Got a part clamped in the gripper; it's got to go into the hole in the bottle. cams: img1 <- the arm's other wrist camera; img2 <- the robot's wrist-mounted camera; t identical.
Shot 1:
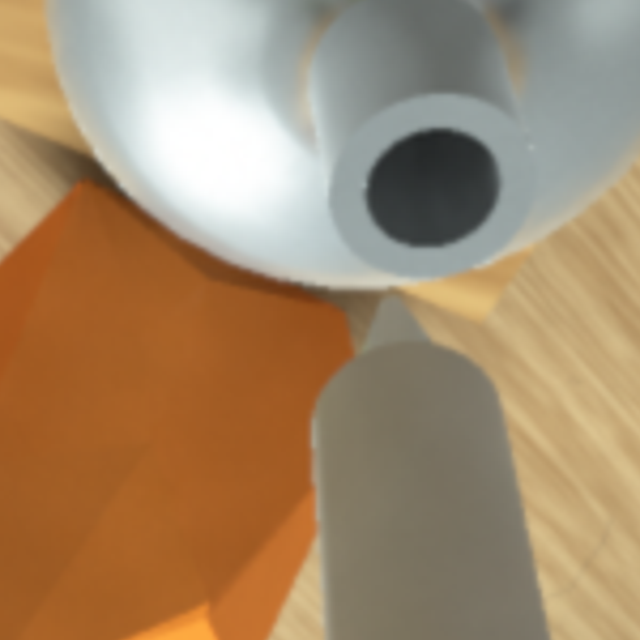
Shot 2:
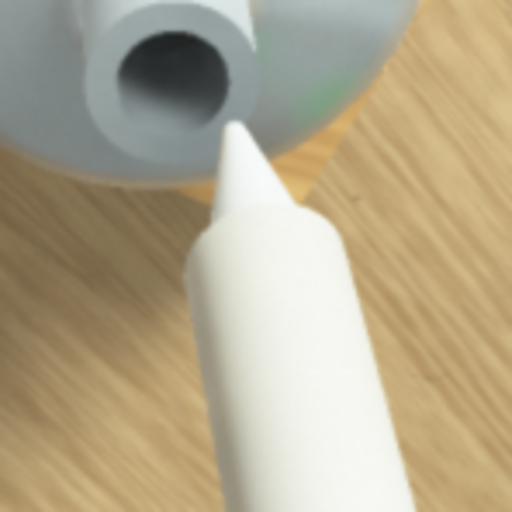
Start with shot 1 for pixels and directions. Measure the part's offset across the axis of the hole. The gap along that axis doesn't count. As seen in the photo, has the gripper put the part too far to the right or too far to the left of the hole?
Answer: It has put it too far to the left.
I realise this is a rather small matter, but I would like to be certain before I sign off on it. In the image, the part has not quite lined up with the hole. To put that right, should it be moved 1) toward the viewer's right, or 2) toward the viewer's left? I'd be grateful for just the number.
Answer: 1
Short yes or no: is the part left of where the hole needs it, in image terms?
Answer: Yes
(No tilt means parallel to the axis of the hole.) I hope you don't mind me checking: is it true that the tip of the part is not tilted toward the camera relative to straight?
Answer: Yes
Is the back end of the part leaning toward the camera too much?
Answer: Yes
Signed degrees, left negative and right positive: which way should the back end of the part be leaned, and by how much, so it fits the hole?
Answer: +1.5°
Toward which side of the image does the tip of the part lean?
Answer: Right
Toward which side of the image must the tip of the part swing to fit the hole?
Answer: Left
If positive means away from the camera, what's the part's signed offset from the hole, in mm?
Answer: +1.0 mm
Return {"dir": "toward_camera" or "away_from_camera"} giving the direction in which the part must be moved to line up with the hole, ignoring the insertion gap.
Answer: {"dir": "toward_camera"}
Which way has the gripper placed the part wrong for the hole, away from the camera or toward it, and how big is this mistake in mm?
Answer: Away from the camera, 1.0 mm.
